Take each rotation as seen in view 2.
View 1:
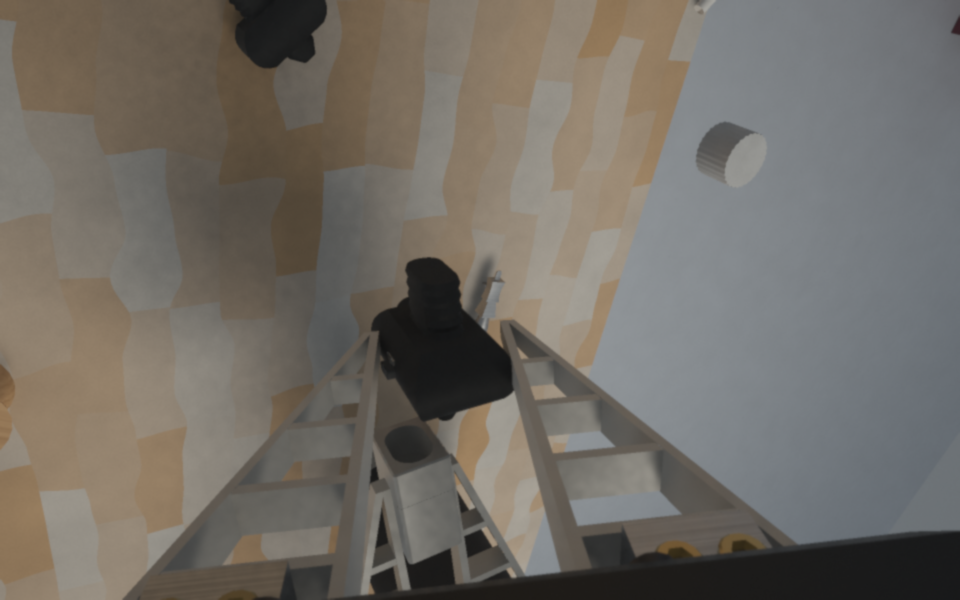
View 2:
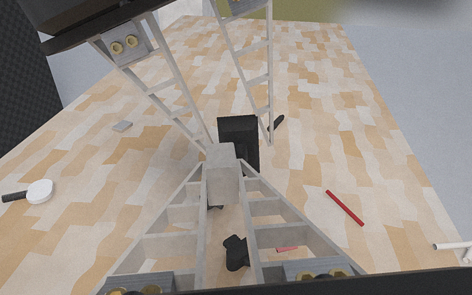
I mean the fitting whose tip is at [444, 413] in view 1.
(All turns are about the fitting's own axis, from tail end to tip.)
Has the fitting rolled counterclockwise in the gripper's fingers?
No
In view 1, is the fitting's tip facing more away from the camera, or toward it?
Away
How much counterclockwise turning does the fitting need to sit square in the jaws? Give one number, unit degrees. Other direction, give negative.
18.1
